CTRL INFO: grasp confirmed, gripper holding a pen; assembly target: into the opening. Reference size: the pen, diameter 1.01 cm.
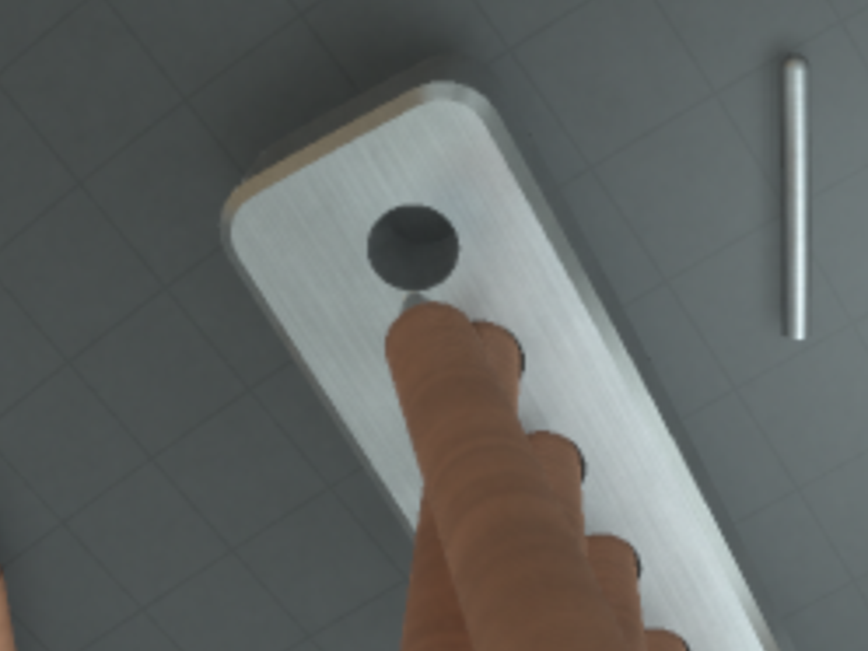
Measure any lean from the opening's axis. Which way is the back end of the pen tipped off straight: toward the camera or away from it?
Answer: The back end is tipped toward the camera.
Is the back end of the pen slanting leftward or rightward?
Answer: It slants rightward.
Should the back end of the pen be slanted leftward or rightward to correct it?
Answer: It should be slanted leftward.
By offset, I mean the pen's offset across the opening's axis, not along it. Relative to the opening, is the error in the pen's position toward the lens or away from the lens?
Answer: Away from the lens
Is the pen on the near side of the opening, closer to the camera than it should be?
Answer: No
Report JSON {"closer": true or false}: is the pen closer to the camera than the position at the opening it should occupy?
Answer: {"closer": false}
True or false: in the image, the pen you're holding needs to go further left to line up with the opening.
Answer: True
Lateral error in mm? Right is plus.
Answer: 1.0 mm
